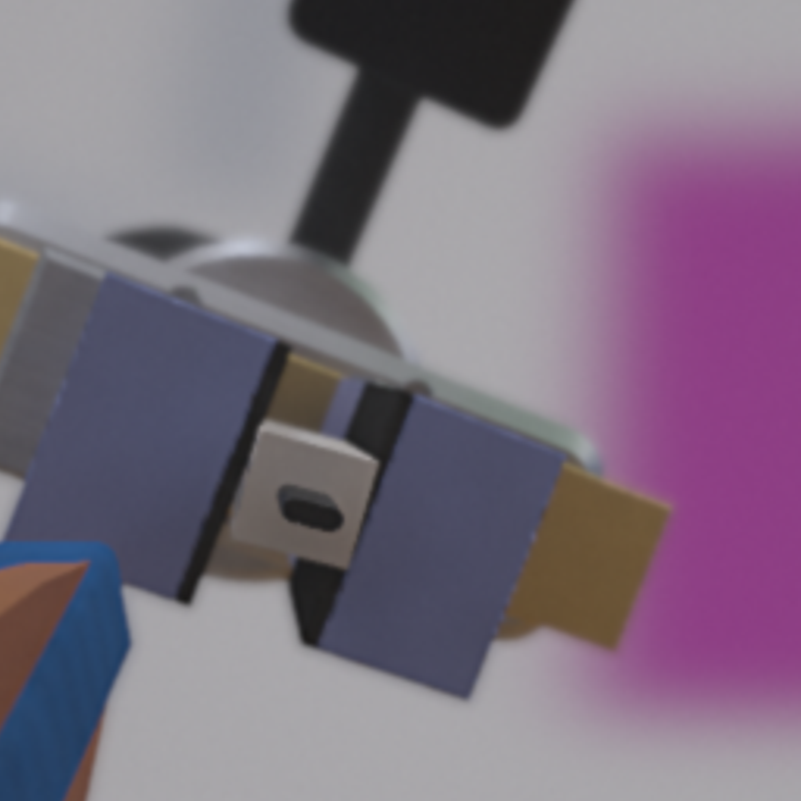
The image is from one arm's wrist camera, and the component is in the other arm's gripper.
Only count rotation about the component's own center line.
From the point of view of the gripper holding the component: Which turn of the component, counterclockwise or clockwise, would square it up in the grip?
counterclockwise
